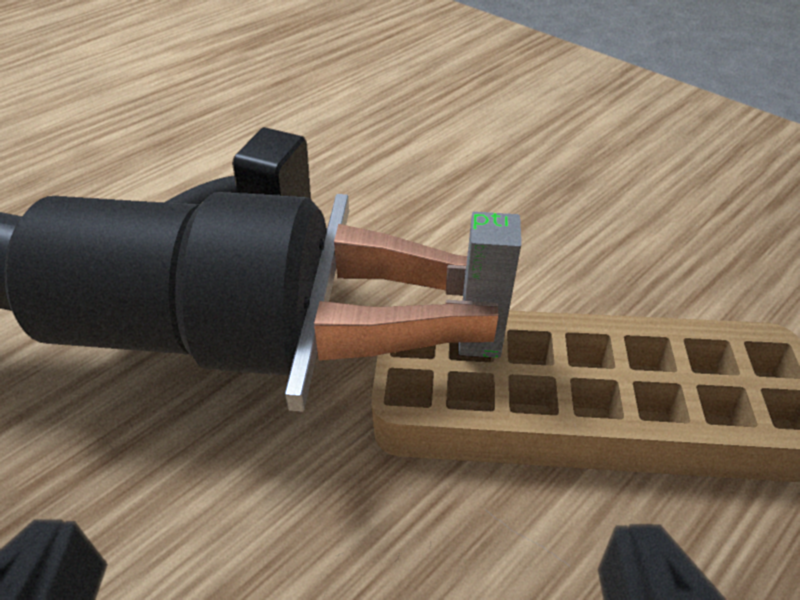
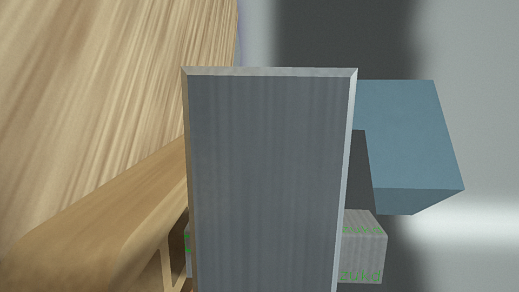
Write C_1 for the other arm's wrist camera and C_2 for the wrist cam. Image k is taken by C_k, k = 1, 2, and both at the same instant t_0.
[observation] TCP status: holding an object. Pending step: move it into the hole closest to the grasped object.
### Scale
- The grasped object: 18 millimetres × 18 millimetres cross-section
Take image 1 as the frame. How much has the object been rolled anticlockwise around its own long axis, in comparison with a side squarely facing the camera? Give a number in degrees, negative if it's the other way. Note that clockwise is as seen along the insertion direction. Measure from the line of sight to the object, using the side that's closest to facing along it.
6
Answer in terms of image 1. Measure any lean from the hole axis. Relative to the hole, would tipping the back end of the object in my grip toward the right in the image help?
No
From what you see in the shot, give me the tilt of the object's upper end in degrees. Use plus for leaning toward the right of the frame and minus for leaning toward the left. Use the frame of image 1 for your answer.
2°
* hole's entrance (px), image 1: (471, 344)
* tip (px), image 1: (480, 340)
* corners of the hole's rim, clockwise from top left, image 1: (450, 326), (494, 328), (494, 362), (448, 360)
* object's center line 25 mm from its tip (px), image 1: (485, 300)
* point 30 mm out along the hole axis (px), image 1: (475, 295)
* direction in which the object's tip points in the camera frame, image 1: [-0.01, 0.69, 0.72]
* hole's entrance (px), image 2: (180, 244)
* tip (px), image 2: (192, 239)
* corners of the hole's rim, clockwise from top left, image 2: (187, 204), (191, 251), (172, 290), (167, 234)
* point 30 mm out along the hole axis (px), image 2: (268, 247)
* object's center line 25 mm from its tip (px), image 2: (263, 241)
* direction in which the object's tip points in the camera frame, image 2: [-1.00, -0.02, 0.03]
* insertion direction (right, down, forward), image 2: [-1.00, -0.02, 0.06]
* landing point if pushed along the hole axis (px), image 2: (184, 239)
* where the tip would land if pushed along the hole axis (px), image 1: (479, 344)
